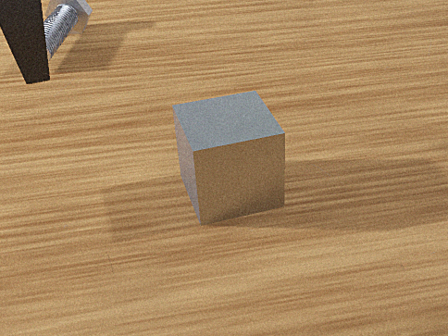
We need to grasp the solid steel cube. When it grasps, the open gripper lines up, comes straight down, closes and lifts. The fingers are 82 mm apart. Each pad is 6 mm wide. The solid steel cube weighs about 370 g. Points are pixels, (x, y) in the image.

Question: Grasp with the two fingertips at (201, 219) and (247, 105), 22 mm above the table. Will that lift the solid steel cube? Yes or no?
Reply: Yes
